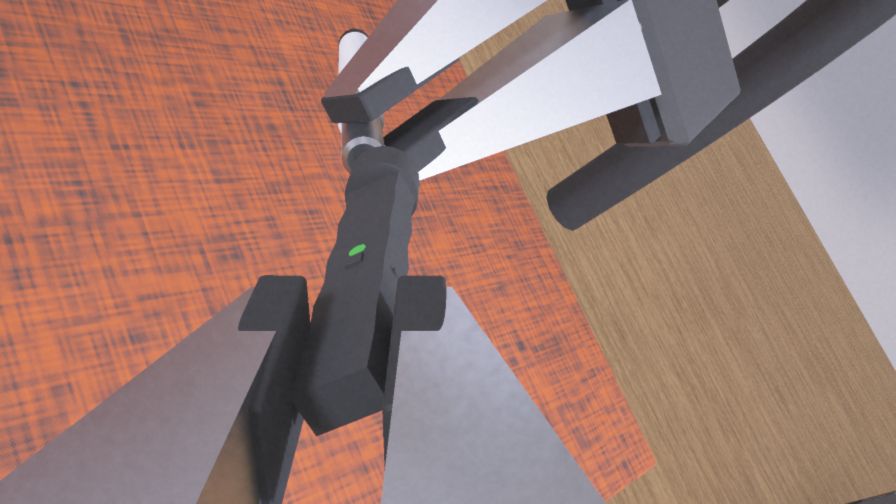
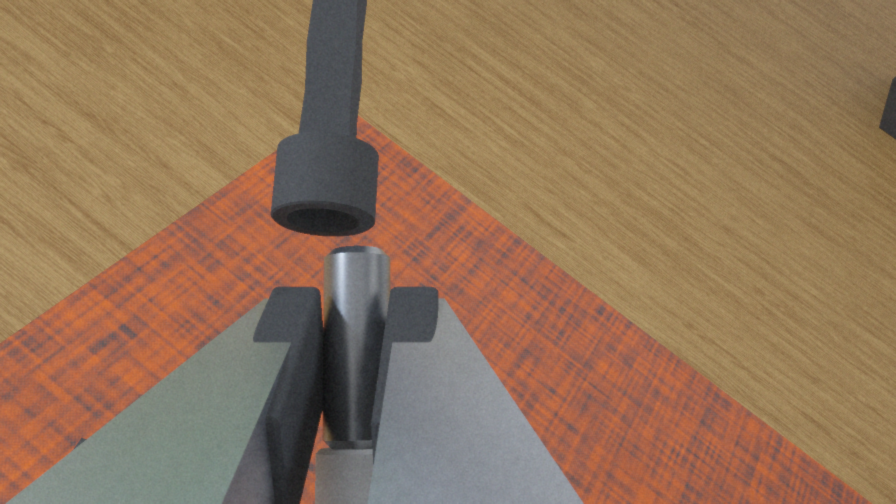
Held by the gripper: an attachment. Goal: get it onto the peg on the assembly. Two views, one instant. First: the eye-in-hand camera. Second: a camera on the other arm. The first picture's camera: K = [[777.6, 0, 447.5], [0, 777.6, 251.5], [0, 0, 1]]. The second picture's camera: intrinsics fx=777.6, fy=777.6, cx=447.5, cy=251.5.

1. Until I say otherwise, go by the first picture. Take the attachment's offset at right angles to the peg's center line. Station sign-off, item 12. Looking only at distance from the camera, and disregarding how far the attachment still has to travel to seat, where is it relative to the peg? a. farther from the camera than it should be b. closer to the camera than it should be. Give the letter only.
a
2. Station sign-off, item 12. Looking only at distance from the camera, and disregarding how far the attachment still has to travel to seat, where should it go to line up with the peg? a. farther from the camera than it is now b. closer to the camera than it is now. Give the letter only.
b
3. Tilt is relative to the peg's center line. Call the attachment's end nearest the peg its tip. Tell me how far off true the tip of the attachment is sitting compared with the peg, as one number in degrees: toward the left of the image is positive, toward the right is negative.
-7°
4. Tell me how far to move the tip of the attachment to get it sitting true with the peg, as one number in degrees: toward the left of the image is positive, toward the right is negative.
7°
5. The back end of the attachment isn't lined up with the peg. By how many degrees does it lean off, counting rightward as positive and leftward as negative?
-7°
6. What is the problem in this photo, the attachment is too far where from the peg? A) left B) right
B
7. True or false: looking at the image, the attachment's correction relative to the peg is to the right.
False
